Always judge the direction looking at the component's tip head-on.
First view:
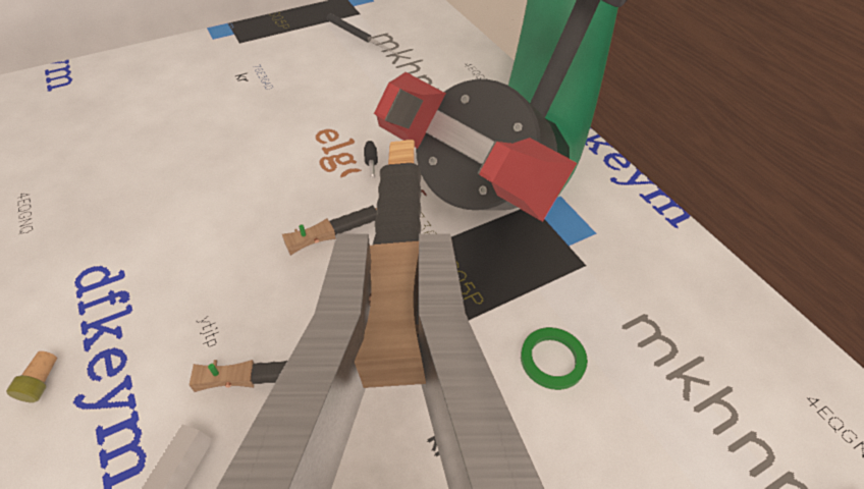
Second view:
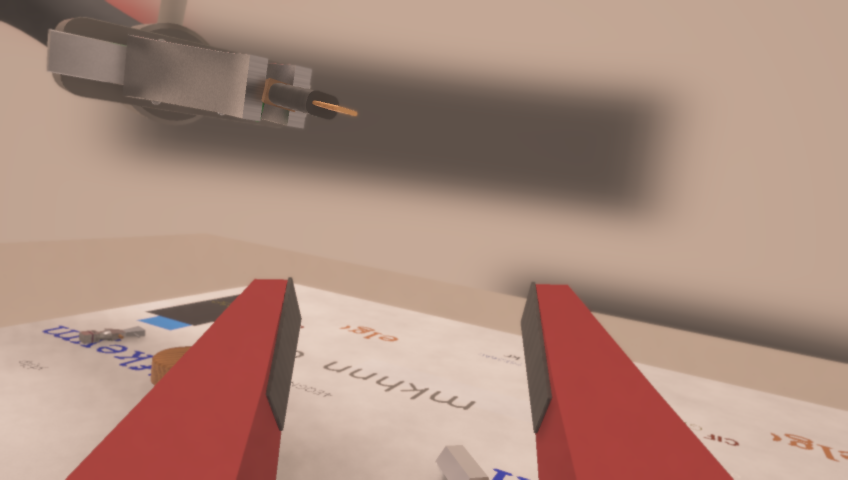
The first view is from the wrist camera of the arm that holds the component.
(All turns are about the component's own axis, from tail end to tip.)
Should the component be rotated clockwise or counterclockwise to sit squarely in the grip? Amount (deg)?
Counterclockwise, 6°
